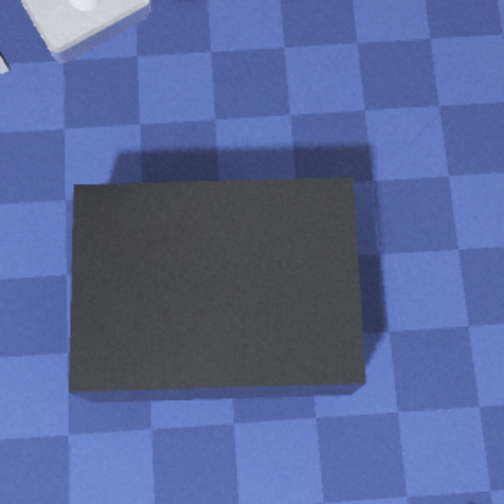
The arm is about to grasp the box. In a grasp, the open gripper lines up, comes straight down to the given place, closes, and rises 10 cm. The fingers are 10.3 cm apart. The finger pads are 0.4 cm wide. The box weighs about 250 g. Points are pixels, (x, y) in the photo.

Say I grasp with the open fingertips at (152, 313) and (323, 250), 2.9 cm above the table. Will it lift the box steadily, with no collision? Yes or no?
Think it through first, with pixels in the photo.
Way in: a finger hits the box at (145, 304).
Answer: No
